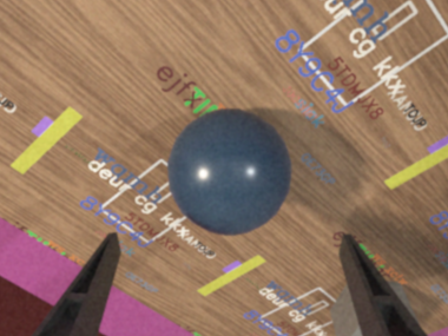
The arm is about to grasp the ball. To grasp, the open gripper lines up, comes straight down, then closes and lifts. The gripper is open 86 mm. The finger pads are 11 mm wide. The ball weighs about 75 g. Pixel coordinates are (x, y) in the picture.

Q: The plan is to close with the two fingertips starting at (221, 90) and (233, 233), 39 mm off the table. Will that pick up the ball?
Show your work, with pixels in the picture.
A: Way in: clear.
The fingers overlap it by 23 mm from their tips.
Width at the pads: 59 mm
Once gripped, the pads press on it about 10° from head-on.
Weight: about 75 g
Center of mass: (229, 169), 1 mm horizontally from the middle of where it's gripped
The pads can hold that.
Answer: Yes
